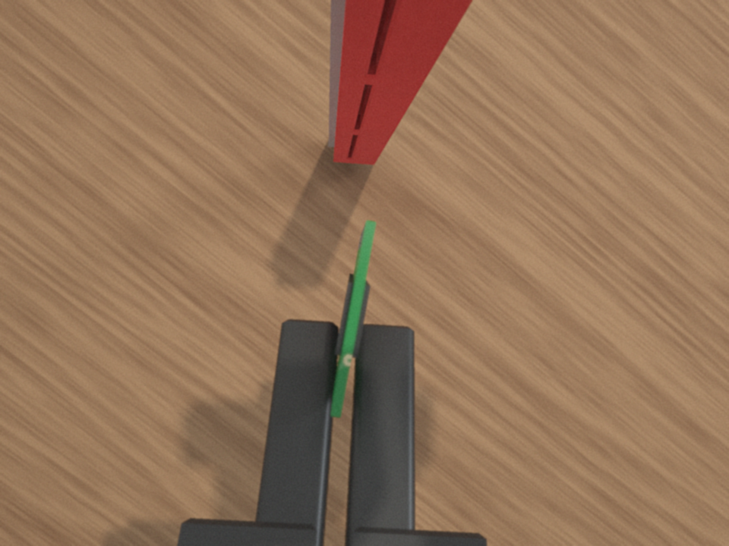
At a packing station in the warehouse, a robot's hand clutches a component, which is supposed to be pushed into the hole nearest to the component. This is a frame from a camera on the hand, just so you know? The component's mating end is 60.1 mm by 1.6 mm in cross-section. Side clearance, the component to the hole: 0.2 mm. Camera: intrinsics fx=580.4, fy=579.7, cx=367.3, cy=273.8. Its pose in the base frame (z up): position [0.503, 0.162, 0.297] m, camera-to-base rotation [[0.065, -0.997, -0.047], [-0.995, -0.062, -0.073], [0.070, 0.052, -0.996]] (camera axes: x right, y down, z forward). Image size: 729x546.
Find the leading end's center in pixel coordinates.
[366, 230]
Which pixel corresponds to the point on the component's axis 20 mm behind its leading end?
[348, 326]
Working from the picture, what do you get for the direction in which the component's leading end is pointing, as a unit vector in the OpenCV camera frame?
[0.18, -0.98, -0.02]
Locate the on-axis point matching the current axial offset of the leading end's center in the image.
[370, 229]
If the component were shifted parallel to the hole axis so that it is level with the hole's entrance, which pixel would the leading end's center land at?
[378, 44]
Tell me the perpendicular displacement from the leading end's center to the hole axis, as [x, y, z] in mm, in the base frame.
[0.0, -0.3, 6.8]
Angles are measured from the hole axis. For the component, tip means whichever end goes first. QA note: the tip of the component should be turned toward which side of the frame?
Left
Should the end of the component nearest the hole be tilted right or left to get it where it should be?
left
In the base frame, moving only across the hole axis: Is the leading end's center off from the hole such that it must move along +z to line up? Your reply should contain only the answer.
yes
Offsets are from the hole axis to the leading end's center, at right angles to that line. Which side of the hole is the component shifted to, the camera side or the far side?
The far side, 6.7 mm.
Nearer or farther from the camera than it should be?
farther
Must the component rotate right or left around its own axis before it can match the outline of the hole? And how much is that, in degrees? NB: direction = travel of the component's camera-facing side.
3° right
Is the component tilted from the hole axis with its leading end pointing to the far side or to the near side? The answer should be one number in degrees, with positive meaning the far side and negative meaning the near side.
+1
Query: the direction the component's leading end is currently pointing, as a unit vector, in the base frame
[0.99, -0.12, -0.01]
